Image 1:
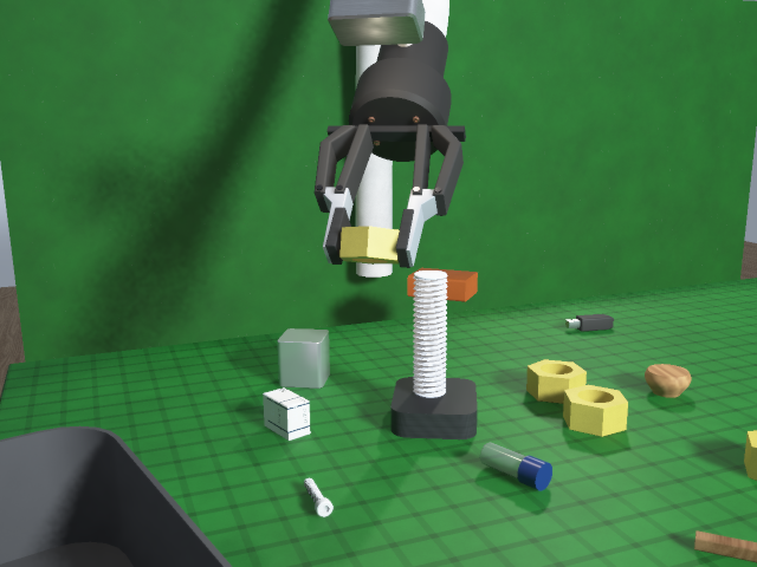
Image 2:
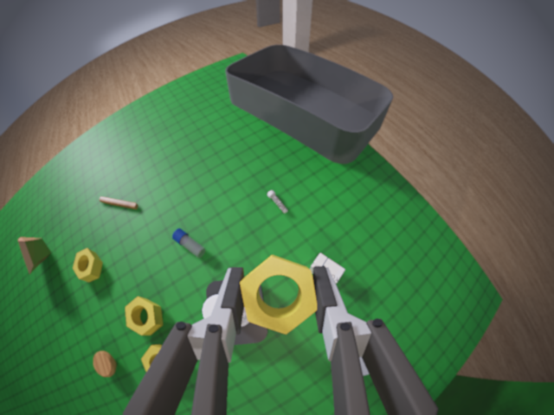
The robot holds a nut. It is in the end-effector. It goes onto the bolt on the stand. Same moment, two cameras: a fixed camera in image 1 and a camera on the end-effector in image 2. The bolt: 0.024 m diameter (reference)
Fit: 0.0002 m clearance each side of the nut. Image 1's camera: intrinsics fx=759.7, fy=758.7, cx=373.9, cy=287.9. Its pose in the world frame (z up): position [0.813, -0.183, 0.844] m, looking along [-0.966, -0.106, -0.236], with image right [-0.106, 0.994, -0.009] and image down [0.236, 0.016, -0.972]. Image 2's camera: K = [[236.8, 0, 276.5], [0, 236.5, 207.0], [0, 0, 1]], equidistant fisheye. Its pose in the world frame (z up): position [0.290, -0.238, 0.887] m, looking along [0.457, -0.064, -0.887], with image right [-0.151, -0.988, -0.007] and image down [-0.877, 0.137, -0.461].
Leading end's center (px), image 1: (369, 260)
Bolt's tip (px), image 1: (430, 273)
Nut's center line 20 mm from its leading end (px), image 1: (371, 231)
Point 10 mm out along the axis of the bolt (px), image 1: (430, 259)
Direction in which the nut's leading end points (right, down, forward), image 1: [-0.06, 1.00, -0.07]
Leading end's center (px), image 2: (278, 289)
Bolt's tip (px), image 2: (219, 311)
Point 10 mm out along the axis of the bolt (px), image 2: (215, 310)
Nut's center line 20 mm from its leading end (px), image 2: (279, 296)
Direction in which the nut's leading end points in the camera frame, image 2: [0.00, 0.16, 0.99]
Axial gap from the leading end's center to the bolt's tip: 10 mm
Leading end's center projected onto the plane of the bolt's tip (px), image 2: (278, 291)
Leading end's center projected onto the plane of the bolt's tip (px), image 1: (369, 275)
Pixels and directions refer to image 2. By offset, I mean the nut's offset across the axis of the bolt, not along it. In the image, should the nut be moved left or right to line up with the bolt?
Left
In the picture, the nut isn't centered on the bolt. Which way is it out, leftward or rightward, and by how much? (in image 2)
Rightward, 39 mm
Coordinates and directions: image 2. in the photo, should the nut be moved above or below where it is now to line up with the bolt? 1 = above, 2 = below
2
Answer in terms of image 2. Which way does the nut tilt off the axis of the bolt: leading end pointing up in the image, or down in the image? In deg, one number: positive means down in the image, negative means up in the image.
-18.3
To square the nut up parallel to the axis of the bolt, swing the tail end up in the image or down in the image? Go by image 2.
Up
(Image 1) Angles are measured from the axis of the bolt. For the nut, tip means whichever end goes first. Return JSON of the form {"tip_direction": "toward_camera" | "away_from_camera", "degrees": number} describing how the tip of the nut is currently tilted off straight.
{"tip_direction": "toward_camera", "degrees": 18.0}
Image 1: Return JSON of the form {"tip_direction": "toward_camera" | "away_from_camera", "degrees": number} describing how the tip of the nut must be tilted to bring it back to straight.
{"tip_direction": "away_from_camera", "degrees": 18.0}
